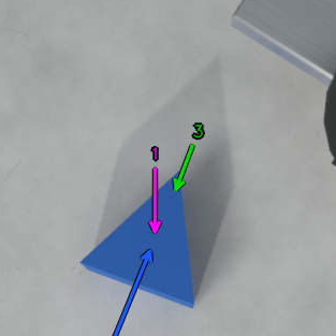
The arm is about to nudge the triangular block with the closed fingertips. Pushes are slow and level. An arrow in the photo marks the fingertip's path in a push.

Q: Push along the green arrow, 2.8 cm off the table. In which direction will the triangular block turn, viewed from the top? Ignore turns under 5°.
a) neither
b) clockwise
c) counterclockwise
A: a
